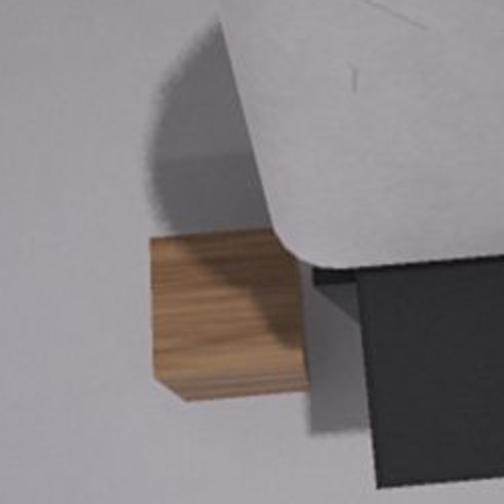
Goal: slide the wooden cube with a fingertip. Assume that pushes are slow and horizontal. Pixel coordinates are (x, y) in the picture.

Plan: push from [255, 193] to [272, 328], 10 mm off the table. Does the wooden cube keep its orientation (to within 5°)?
No.
